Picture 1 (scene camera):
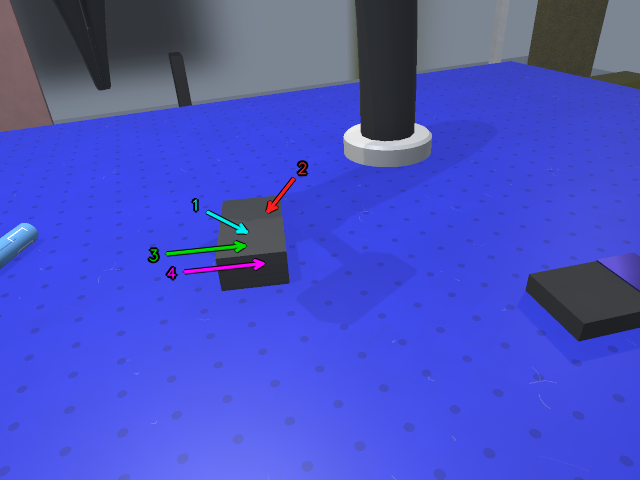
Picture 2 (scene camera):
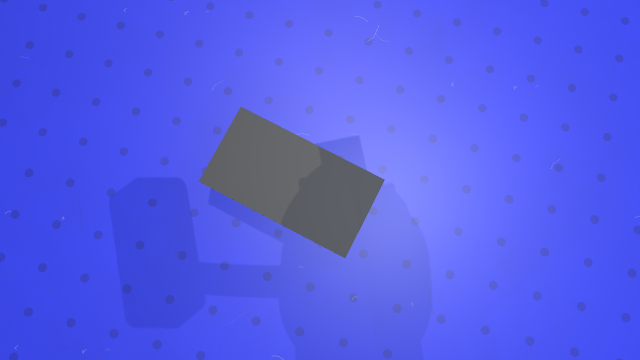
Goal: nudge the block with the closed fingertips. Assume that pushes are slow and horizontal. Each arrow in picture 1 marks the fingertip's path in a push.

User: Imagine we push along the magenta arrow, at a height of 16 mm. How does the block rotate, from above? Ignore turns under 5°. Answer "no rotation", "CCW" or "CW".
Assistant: CCW
